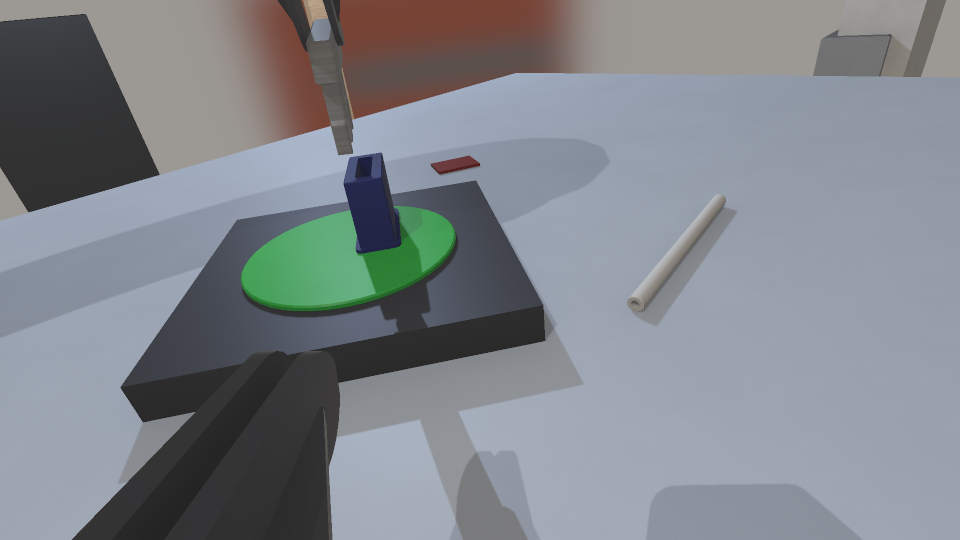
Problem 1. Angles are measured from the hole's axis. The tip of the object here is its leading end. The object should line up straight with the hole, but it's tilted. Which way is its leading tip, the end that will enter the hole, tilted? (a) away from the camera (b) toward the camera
a

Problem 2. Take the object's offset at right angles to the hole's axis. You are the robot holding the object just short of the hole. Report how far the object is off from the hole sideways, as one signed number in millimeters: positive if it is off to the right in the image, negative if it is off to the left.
-4.8 mm

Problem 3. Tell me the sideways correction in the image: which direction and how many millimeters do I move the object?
Right, 4.8 mm
